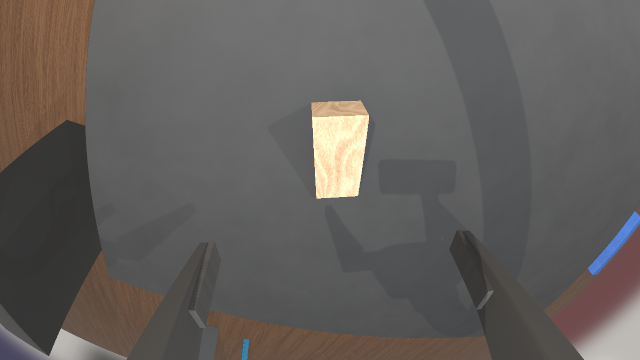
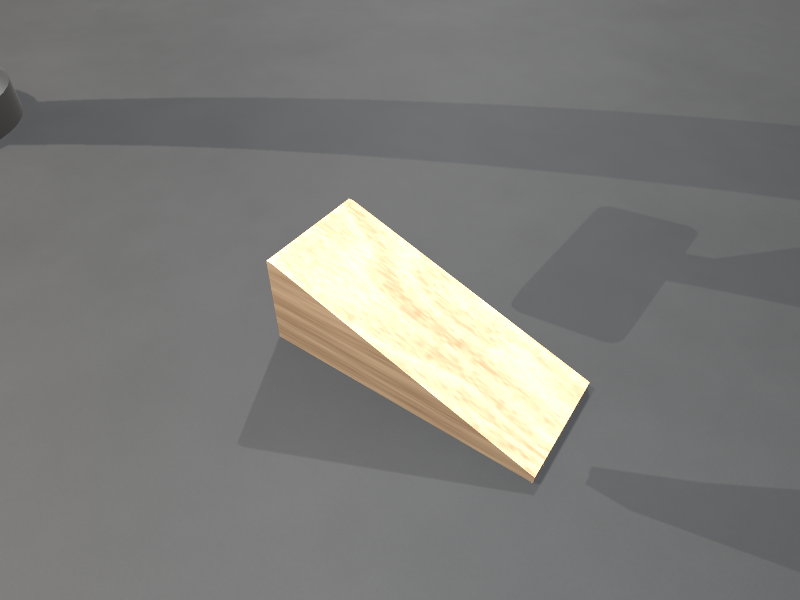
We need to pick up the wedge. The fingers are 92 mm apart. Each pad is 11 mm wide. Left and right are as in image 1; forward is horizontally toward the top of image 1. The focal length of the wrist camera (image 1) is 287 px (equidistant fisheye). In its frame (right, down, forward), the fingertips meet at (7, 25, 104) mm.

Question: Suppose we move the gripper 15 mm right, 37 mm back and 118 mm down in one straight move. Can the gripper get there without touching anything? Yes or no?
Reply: Yes
